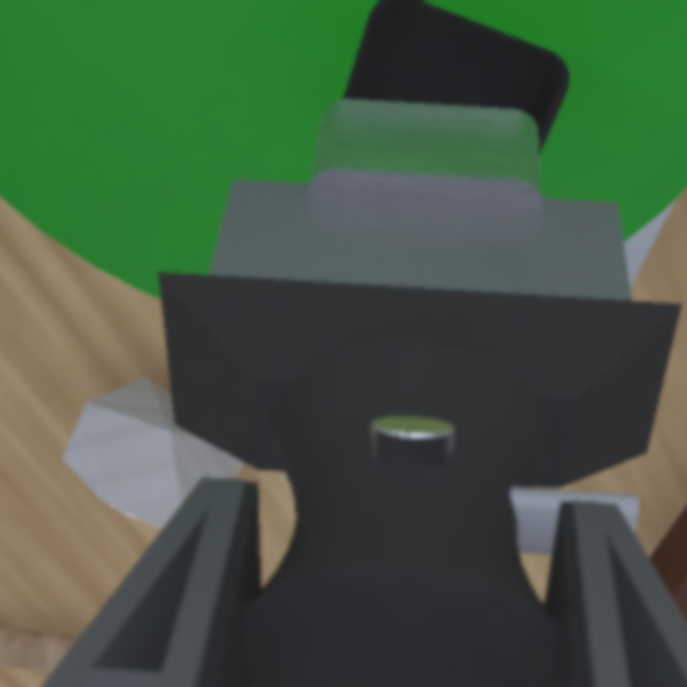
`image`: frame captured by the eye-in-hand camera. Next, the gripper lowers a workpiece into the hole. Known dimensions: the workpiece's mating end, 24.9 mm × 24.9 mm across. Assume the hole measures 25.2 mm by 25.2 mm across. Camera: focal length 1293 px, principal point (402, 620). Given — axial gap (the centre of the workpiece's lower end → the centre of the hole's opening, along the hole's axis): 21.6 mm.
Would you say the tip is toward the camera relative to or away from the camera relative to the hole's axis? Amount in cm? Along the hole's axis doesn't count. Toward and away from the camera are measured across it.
away, 0.08 cm

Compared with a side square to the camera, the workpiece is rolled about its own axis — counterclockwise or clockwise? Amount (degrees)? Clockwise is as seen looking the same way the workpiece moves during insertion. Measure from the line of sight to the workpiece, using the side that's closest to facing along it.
0°

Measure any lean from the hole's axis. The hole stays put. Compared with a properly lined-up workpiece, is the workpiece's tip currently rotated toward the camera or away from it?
The tip is rotated 5° toward the camera.

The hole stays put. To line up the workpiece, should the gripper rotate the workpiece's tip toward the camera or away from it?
Rotate the tip 5° away from the camera.

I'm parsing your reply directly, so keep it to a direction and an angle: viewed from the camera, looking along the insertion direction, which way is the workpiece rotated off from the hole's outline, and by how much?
counterclockwise 17°

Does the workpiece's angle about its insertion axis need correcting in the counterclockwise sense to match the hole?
No.
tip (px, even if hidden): (424, 200)
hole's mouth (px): (443, 124)
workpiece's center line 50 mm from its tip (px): (409, 472)
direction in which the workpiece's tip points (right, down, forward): [0.04, -0.73, 0.68]
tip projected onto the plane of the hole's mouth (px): (429, 129)
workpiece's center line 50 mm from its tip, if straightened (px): (408, 436)
